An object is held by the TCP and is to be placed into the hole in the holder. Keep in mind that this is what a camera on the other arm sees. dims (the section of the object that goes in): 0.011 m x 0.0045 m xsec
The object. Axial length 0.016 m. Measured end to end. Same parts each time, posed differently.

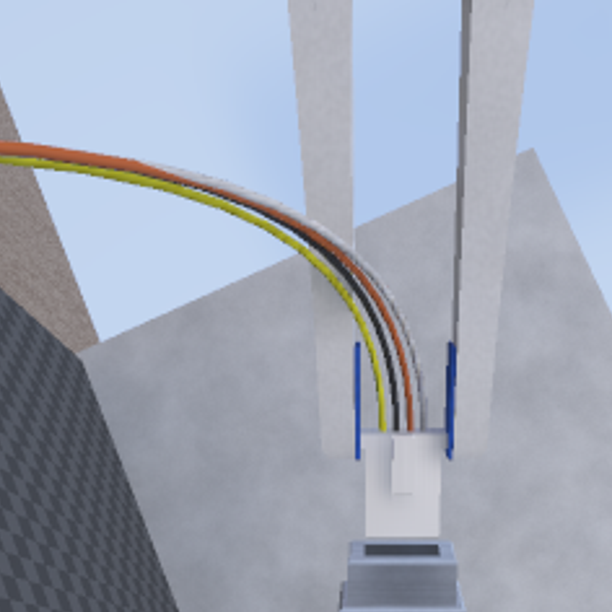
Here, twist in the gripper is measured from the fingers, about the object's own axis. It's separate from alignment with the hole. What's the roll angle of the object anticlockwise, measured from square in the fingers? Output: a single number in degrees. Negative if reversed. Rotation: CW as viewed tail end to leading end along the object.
0
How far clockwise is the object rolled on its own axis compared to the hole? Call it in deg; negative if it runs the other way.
0
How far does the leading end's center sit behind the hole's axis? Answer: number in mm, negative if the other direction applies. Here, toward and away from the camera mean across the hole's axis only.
0.0
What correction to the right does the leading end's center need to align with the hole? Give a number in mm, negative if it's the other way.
0.0
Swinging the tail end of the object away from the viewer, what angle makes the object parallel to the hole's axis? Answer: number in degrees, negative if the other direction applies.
0
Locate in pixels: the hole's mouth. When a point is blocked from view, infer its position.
[401, 550]
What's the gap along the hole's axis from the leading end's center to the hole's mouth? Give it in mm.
2.6 mm

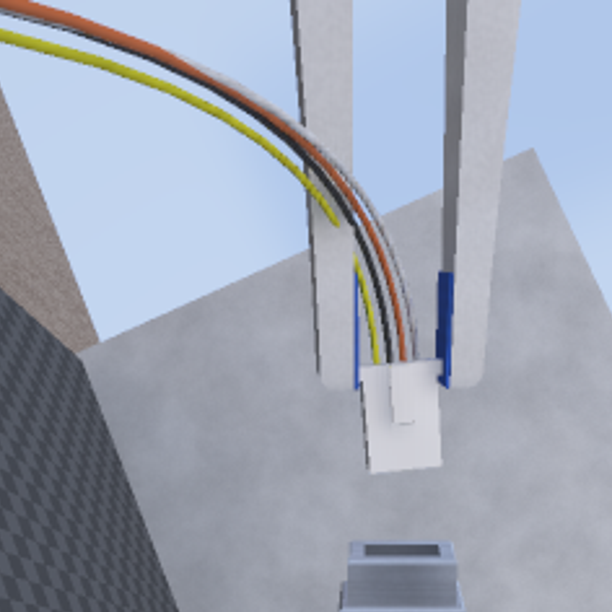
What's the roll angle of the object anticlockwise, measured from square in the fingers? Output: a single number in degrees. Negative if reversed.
0
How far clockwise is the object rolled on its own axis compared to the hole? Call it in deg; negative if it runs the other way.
-8
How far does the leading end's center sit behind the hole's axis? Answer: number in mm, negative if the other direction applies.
4.6
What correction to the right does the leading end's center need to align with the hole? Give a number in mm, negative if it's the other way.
-0.2
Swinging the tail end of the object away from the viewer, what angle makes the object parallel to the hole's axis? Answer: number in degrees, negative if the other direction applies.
-3
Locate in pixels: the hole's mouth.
[401, 550]
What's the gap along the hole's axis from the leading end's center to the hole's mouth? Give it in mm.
11.7 mm

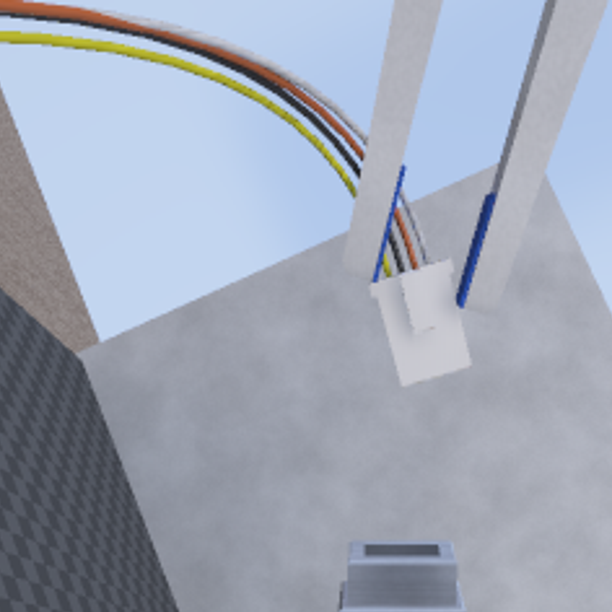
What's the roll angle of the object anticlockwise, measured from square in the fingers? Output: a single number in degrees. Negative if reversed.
-1
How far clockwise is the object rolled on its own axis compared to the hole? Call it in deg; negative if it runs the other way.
-1
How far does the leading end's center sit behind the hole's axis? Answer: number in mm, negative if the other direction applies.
11.1
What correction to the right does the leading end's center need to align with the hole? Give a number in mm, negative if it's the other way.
-4.7
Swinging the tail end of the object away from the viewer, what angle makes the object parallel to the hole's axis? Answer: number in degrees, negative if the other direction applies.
0
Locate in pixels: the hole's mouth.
[401, 550]
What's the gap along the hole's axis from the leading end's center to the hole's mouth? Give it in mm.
24.6 mm

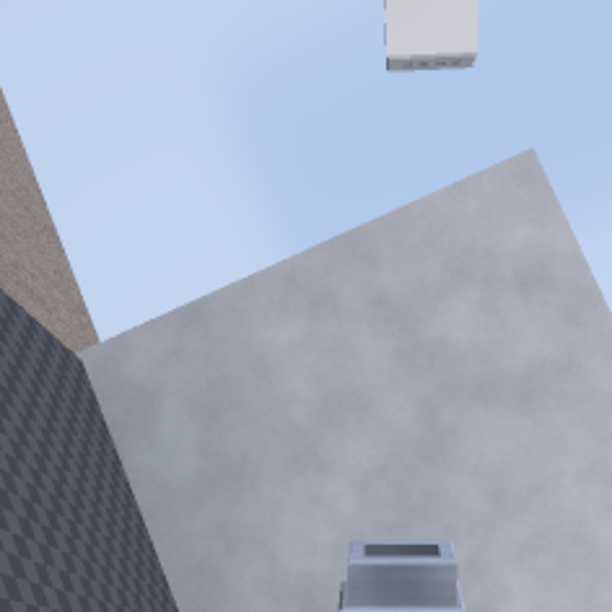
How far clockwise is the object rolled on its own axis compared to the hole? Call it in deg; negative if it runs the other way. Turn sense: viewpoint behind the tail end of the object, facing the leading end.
0
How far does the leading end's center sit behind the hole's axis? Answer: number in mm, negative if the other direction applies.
-2.0
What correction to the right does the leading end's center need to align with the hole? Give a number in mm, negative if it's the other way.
-2.9
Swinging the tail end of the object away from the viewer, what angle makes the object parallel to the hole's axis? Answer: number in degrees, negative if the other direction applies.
-9
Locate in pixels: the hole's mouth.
[401, 550]
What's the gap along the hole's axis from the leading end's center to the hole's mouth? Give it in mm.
63.5 mm

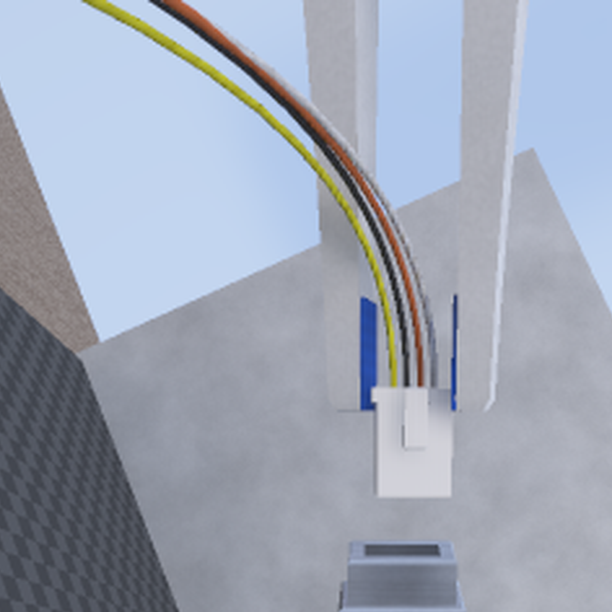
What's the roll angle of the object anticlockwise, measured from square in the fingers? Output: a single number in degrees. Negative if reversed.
17
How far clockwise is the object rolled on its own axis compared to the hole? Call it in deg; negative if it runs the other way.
-4
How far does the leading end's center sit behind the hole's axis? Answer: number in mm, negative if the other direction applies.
0.1
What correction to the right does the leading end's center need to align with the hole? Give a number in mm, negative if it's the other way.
-1.5
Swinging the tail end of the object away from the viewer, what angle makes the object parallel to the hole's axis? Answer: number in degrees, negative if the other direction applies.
-11
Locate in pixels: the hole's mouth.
[401, 550]
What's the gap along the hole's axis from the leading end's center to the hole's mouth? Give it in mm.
8.5 mm

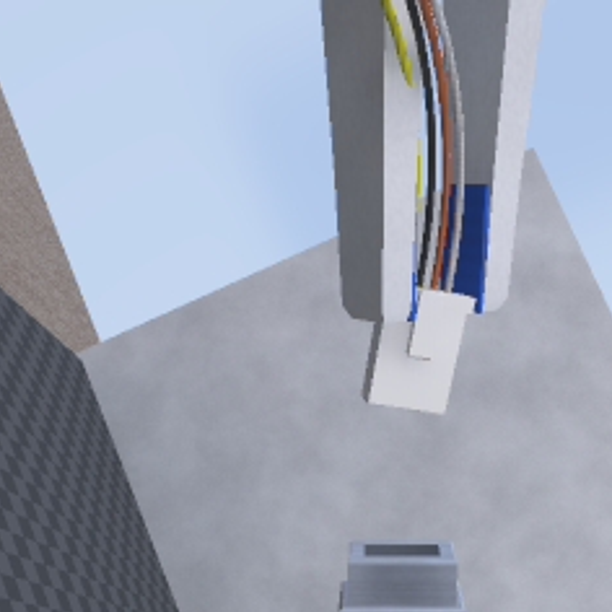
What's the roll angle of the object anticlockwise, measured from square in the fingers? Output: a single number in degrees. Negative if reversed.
-28
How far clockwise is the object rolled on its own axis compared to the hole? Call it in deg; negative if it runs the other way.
-14
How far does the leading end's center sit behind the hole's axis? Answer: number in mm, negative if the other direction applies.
-4.6
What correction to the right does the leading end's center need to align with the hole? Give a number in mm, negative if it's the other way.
0.2
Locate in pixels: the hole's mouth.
[401, 550]
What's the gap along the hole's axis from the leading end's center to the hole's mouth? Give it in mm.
22.6 mm

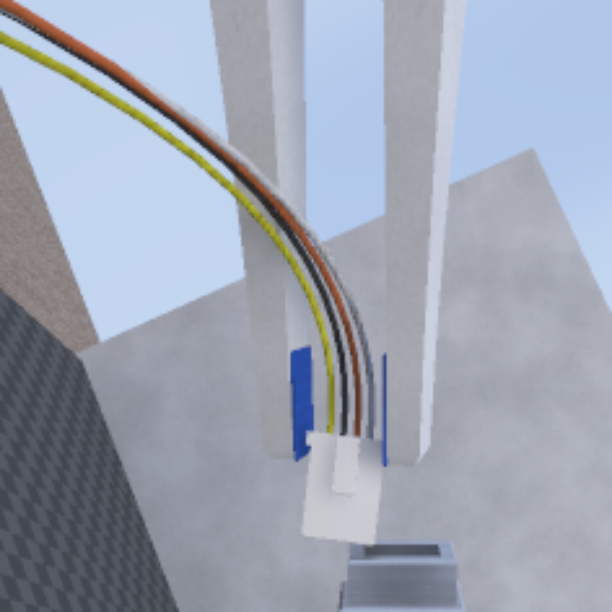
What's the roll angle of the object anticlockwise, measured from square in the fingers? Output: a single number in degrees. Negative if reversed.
14
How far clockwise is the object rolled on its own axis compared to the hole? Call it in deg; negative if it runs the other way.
1
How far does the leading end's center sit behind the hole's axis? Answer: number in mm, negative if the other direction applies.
-0.3
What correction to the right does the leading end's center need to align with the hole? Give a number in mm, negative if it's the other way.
9.8
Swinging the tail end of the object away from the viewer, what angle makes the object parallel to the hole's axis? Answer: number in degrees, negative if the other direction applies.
-13
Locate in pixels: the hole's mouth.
[401, 550]
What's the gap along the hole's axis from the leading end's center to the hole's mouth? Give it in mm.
1.7 mm

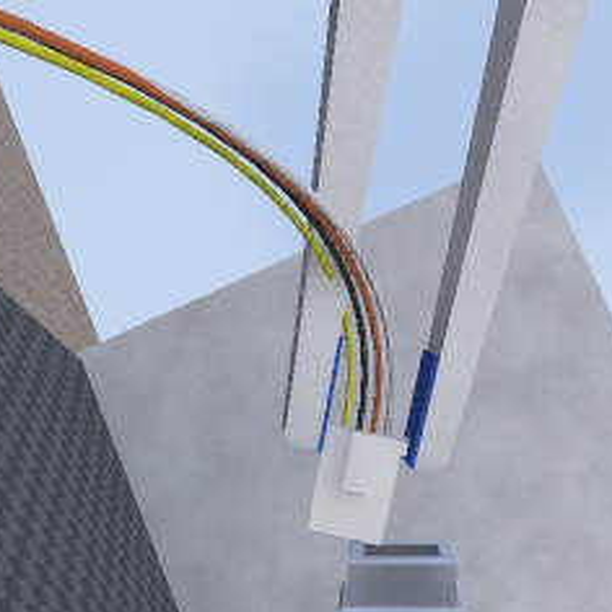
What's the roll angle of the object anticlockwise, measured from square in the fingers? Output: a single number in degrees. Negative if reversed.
-10
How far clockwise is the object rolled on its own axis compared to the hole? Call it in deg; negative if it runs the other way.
1
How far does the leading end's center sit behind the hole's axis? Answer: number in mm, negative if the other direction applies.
-3.3
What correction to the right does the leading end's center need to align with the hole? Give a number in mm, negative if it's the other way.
8.7
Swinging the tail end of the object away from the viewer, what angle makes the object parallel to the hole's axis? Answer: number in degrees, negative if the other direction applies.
-2
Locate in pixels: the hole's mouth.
[401, 550]
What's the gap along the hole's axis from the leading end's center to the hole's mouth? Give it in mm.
3.5 mm
